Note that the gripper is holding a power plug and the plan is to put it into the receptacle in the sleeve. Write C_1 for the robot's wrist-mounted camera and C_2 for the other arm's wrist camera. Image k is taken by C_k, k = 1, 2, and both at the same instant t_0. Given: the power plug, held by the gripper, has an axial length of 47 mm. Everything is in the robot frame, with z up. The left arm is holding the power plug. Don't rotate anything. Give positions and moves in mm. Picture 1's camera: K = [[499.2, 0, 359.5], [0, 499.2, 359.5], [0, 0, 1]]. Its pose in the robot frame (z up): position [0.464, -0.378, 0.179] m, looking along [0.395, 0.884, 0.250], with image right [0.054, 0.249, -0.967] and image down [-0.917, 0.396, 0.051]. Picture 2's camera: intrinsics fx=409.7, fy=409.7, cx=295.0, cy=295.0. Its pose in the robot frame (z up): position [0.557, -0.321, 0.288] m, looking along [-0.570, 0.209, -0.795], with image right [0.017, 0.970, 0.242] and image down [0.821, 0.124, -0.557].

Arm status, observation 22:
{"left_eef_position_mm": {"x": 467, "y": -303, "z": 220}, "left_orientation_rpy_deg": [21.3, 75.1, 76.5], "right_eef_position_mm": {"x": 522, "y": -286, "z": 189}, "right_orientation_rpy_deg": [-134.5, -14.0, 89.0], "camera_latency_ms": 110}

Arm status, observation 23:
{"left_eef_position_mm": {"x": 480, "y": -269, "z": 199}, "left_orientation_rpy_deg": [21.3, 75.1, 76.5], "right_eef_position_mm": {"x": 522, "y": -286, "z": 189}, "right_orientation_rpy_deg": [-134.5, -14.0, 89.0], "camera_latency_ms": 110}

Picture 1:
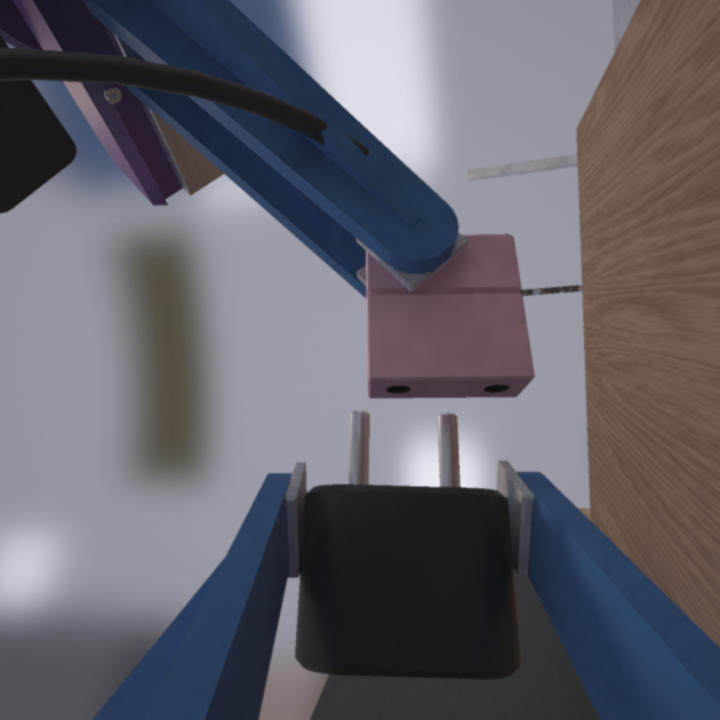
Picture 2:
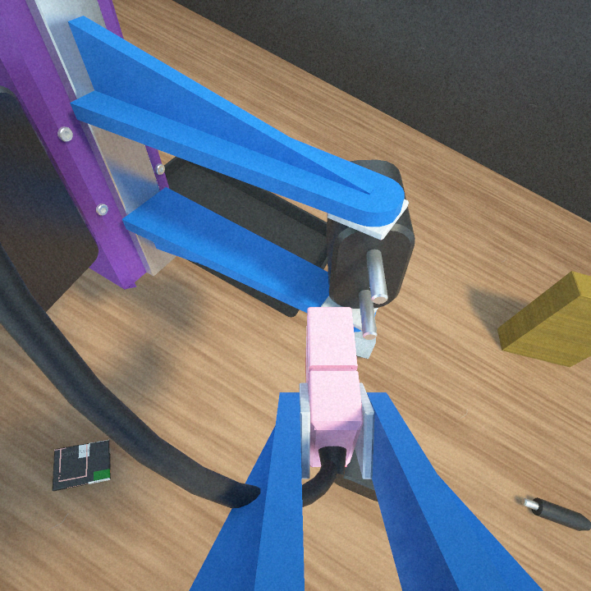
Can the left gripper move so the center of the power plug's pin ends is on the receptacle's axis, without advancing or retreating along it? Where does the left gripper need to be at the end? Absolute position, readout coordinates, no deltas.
{"x": 480, "y": -280, "z": 188}
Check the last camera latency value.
110 ms
